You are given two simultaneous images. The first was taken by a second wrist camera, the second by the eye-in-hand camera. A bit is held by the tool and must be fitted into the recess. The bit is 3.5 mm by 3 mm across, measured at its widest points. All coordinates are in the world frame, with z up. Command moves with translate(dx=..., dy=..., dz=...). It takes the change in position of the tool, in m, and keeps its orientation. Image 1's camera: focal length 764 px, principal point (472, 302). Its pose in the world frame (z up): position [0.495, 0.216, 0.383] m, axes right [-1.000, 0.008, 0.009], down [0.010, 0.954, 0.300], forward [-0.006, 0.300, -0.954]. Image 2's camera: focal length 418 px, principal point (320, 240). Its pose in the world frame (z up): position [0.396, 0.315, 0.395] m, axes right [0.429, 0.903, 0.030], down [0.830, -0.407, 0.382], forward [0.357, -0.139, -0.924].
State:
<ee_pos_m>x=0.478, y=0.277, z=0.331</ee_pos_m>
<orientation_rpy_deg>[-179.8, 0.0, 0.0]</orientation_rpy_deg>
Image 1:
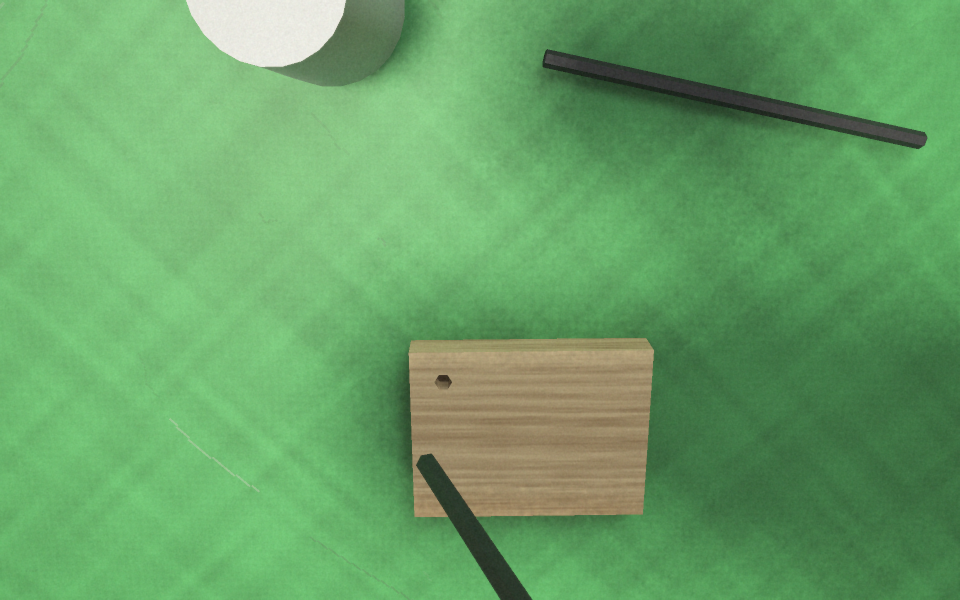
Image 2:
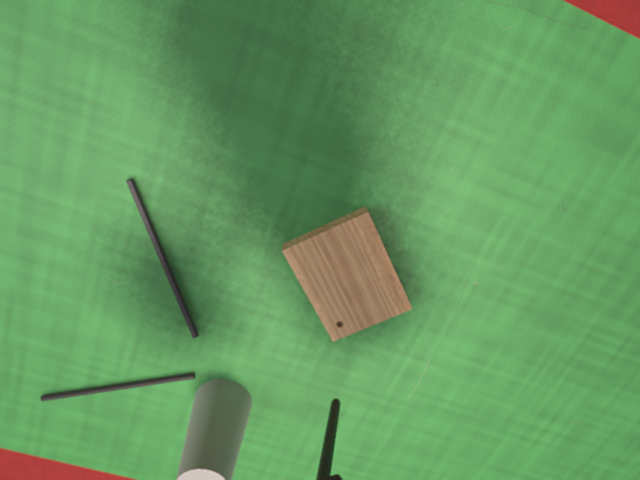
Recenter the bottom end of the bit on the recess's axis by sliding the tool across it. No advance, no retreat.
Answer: translate(dx=-0.001, dy=0.006, dz=0.000)

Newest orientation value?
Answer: [-179.8, 0.0, 0.0]
